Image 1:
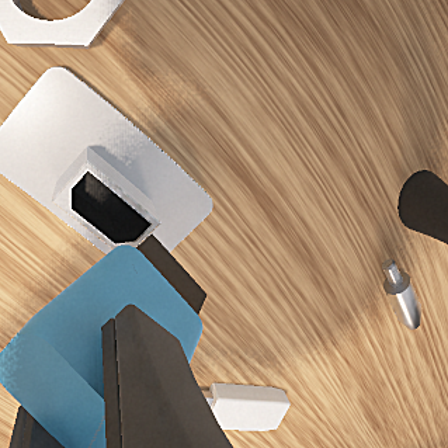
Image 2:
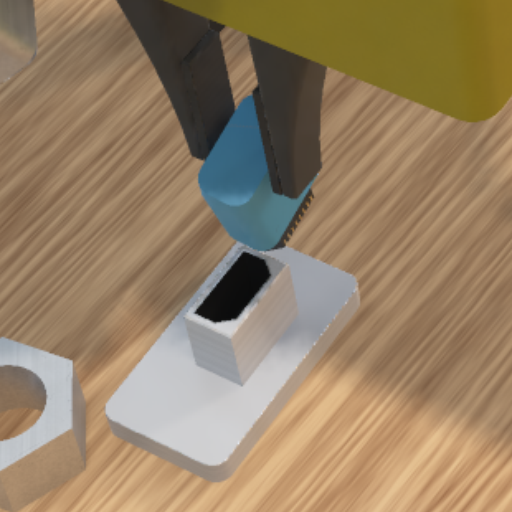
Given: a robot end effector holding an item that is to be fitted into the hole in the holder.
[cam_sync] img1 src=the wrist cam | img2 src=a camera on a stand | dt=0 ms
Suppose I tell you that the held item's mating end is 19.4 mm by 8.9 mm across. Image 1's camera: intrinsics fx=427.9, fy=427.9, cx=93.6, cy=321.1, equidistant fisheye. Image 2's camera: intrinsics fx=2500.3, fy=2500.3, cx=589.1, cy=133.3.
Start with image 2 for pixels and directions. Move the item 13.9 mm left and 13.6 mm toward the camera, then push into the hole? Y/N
No. Swing the item's back end 6° right and 24° away from the camera, pivoting on its leading end. Then make that move, and slide it straight in.
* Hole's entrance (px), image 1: (107, 212)
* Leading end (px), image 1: (167, 274)
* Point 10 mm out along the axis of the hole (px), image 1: (108, 227)
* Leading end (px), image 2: (282, 213)
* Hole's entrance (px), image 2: (236, 289)
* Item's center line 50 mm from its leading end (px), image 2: (248, 153)
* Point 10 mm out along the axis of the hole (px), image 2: (229, 262)
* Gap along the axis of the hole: 6.4 mm
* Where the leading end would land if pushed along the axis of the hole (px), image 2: (286, 231)
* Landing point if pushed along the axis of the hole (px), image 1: (163, 263)
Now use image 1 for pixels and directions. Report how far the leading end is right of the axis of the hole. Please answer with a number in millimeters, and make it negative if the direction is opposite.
10.2
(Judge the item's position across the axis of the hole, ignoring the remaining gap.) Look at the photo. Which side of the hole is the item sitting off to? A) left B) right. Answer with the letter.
B
